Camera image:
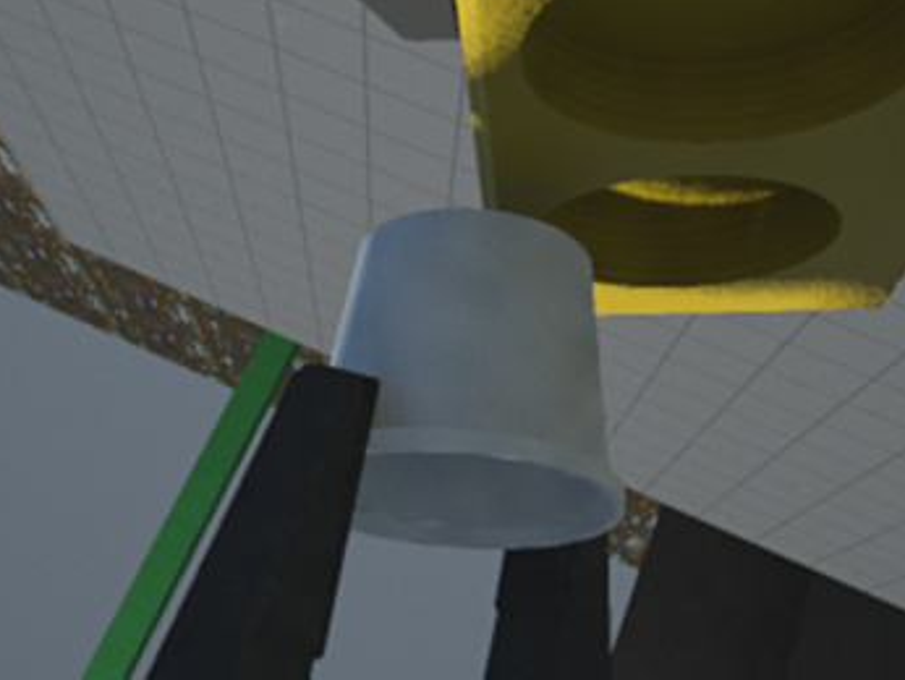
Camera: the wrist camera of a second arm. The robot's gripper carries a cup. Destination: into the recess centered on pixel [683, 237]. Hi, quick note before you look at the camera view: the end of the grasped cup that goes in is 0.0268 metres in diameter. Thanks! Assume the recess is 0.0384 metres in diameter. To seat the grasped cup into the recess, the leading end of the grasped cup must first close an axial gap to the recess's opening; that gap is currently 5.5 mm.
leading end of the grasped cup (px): (476, 263)
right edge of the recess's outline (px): (840, 232)
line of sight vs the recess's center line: 69°
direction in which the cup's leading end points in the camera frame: [0.05, -0.81, 0.58]
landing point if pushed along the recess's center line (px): (476, 218)
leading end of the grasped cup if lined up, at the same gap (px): (686, 280)
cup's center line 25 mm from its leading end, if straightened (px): (475, 488)

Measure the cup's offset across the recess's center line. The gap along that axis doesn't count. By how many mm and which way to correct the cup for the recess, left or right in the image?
24.8 mm right

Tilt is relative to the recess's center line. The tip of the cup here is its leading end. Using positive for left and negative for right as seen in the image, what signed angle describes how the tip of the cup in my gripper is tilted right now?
-4°

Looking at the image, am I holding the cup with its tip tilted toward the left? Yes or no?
No

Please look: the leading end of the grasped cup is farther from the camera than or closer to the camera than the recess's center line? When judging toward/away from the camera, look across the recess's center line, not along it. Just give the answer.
closer

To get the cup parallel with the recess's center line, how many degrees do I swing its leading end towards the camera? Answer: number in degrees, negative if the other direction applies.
6

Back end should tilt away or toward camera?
away
